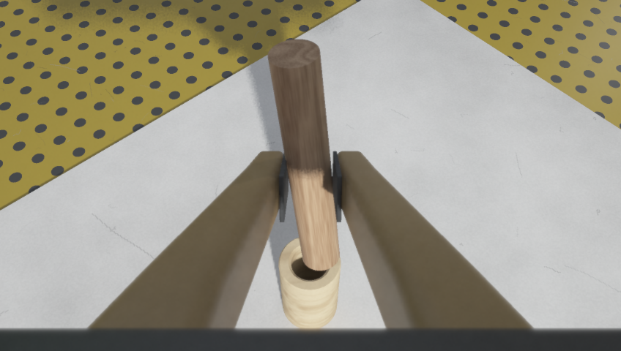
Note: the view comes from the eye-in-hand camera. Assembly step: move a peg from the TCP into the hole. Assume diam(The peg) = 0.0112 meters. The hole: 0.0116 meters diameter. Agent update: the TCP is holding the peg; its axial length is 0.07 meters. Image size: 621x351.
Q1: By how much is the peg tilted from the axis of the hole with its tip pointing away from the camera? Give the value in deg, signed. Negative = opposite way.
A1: -10

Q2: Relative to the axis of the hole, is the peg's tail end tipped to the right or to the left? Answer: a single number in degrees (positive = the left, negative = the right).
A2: 6

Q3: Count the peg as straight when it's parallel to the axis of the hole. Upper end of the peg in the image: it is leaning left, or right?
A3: left

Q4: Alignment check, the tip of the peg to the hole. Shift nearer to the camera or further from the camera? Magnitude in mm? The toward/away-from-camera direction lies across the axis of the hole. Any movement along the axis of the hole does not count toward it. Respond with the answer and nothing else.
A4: further, 1.3 mm
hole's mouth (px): [309, 262]
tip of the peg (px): [321, 255]
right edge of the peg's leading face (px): [339, 254]
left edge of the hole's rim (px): [291, 261]
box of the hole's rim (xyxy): [291, 245, 328, 279]
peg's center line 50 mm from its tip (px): [303, 124]
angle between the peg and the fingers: 61°
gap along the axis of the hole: 7.3 mm
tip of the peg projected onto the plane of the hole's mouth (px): [320, 266]
